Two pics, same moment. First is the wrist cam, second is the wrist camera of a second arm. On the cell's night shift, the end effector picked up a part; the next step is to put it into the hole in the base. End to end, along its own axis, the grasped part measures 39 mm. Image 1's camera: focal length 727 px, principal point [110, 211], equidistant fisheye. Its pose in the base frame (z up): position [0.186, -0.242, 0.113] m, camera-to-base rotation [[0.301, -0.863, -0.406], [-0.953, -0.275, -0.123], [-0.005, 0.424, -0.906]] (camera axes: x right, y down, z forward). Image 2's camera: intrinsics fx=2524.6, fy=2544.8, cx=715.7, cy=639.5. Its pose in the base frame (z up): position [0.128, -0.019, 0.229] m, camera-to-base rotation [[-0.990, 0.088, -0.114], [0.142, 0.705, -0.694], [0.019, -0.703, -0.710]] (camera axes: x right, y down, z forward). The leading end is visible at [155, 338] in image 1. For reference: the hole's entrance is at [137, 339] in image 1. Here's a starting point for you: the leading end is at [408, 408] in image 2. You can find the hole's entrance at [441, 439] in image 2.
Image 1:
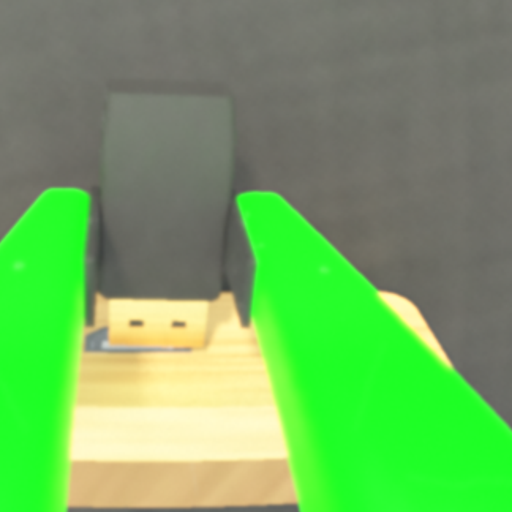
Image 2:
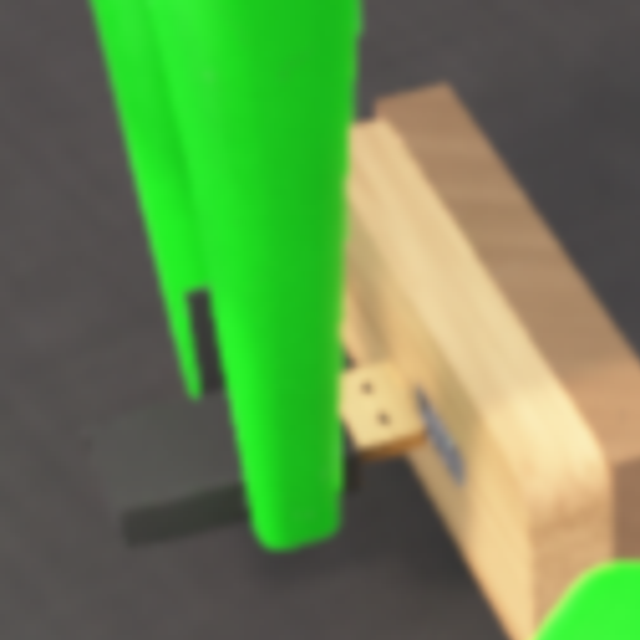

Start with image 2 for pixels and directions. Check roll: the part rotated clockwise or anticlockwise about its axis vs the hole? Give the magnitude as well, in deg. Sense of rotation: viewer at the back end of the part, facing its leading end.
Clockwise, 1°
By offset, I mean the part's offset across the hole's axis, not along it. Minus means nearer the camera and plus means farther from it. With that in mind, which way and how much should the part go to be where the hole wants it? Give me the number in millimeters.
+0.9 mm
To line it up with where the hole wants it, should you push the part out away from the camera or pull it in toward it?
Push out
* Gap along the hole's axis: 3.2 mm
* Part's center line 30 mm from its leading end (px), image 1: [166, 152]
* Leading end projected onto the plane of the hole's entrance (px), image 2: [432, 402]
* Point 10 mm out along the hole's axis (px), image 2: [366, 460]
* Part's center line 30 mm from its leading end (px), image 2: [176, 469]
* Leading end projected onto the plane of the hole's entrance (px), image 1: [154, 355]
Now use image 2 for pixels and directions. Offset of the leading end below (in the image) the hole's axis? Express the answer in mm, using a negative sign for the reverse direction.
-4.8
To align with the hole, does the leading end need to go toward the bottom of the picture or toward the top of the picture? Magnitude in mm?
Down, 4.8 mm
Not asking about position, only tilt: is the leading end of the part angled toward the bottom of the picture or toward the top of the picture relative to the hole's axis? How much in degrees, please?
Down, 1°
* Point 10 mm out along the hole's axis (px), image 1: [139, 285]
